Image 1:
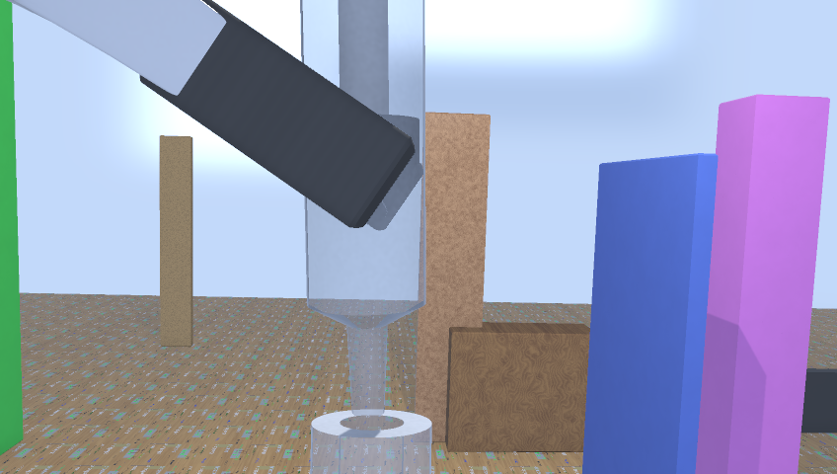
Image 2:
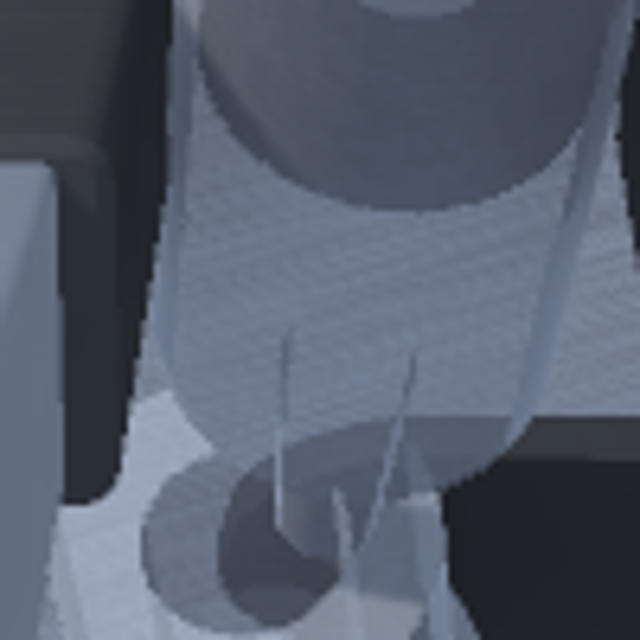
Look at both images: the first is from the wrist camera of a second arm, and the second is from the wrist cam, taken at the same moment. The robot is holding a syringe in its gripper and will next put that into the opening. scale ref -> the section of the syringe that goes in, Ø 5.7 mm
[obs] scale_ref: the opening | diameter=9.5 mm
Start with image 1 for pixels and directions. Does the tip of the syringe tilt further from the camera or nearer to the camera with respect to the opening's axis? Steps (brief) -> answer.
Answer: Tip at (368, 411)
50 mm back along its center line: (363, 51)
If it were straight, that would be at (375, 64)
The difference has a component of 17.0 px nearer to the camera
At about 2.37 px/mm, that's 17.0 / 2.37 = 7.2 mm
Its rear end leans asin(7.2 / 50) = 8° that way, so its tip points further from the camera
=> further
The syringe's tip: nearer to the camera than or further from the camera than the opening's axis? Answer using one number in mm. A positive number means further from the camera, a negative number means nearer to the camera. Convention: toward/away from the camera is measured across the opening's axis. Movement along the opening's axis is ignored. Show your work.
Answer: Image 1: tip at (368, 411), opening at (372, 422)
Image 2: tip at (325, 513), opening at (244, 539)
Let g be the gap along the axis, d the offset away from image 1's camera, and s the offset to the right in image 1
s ≈ -0.6 mm
In image 1 it looks 1.5 mm out along the axis: 0.97 g + 0.23 d = 1.5
In image 2 it looks 3.7 mm across the axis (right is positive): -1.0 d + 0.06 s = 3.7
Solving: g = 2.4 mm, d = -3.7 mm
=> -3.7
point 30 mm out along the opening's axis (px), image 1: (376, 220)
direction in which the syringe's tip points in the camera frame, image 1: [0.00, 0.99, 0.10]
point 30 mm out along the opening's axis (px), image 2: (176, 148)
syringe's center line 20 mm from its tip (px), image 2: (363, 265)
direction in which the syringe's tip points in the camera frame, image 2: [-0.07, 0.64, 0.76]
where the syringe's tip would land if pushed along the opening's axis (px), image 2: (329, 539)
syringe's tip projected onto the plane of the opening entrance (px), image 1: (367, 428)
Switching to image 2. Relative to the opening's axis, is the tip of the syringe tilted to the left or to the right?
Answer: left
